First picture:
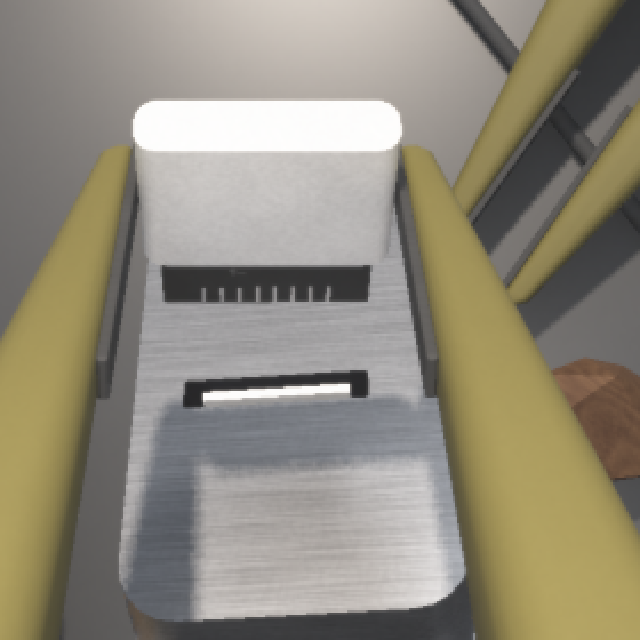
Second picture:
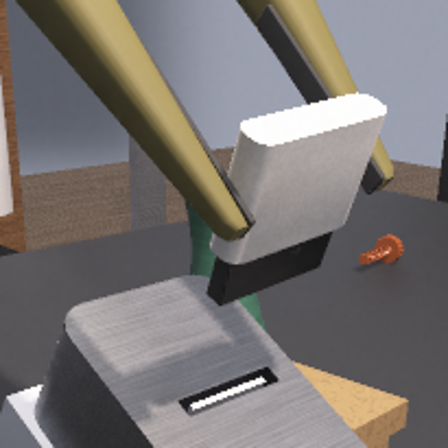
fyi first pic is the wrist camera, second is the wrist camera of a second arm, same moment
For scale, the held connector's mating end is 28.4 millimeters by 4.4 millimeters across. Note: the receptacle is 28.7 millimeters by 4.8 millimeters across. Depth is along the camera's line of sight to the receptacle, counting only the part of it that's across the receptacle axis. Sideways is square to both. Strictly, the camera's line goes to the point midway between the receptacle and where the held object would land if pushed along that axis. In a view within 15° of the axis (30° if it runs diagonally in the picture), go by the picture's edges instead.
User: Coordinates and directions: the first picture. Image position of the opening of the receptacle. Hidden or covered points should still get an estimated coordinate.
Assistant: (275, 389)

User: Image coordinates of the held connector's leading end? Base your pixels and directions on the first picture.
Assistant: (266, 288)

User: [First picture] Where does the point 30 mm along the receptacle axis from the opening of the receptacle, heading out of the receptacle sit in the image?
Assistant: (256, 257)

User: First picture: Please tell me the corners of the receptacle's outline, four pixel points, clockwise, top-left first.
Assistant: (184, 381), (367, 369), (369, 396), (182, 408)

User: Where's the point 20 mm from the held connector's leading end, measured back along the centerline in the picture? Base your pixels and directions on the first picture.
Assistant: (266, 202)

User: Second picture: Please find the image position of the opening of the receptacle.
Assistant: (230, 390)

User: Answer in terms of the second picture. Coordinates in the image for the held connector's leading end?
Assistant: (264, 280)

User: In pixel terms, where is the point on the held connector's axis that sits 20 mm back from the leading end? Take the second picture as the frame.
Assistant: (291, 196)

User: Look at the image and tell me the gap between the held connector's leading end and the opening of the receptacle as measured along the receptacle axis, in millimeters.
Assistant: 30 mm

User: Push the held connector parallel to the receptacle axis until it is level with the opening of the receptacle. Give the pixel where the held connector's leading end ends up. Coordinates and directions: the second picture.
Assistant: (212, 375)

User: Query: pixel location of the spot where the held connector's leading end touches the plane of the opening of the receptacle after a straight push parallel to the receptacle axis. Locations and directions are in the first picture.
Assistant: (285, 419)

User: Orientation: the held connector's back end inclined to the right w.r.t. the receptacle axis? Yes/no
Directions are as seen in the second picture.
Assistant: No

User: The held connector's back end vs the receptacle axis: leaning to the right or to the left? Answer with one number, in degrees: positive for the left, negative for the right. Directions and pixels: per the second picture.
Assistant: 9

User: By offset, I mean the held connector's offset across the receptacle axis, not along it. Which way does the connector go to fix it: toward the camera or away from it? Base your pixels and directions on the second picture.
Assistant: Toward the camera, 1 mm.

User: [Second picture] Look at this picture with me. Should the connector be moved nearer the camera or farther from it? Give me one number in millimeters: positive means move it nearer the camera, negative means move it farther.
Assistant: +1 mm
